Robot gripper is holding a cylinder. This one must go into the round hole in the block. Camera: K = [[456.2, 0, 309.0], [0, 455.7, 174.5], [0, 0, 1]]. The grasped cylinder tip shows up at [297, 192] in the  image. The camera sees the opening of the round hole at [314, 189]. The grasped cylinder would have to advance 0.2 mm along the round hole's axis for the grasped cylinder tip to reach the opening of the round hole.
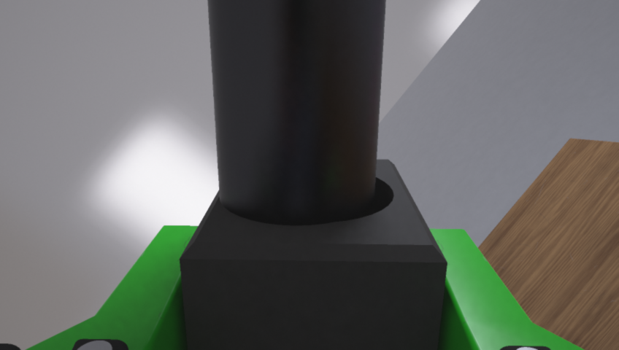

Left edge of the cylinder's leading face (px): [220, 192]
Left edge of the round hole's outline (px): [236, 189]
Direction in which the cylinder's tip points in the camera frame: [-0.01, 0.95, 0.33]
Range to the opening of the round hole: 9.2 cm
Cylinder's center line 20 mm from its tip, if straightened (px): [297, 90]
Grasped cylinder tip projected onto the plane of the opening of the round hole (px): [297, 193]
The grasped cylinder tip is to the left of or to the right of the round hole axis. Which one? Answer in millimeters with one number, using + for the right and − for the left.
-3
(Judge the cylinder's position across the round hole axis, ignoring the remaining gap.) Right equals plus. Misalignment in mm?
-3 mm
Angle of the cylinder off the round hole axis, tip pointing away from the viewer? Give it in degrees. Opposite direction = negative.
0
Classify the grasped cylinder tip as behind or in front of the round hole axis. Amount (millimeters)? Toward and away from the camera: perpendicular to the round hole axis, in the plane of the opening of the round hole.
2 mm in front
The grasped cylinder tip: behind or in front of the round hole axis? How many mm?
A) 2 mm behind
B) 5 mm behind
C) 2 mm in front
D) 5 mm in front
C
